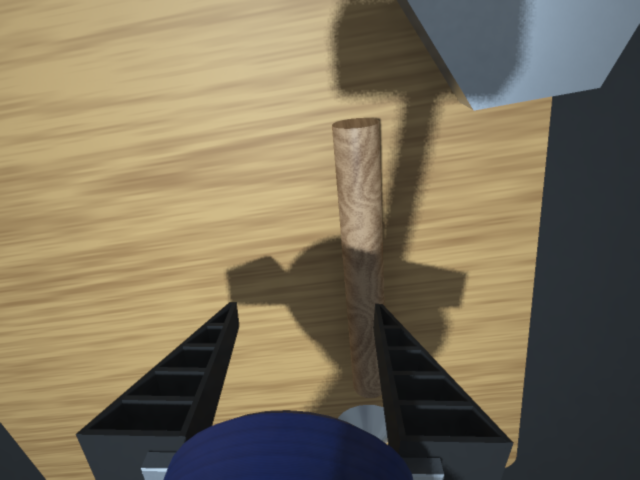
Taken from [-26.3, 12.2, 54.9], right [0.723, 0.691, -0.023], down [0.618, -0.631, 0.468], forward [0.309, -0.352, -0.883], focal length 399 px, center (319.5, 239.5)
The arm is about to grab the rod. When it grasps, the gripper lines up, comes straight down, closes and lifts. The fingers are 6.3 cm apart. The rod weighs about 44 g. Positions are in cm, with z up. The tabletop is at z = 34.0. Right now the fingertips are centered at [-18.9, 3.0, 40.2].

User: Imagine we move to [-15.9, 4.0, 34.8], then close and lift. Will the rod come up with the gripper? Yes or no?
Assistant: Yes

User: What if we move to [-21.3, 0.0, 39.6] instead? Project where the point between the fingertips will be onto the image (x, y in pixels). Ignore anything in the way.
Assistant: [226, 313]

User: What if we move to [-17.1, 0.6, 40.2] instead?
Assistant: [299, 362]

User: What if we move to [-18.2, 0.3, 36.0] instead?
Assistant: [286, 302]

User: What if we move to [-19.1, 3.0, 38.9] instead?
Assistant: [304, 296]

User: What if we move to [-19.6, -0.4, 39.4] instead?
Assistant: [250, 333]

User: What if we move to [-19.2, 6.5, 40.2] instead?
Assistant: [356, 265]

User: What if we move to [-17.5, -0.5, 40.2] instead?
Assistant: [277, 369]
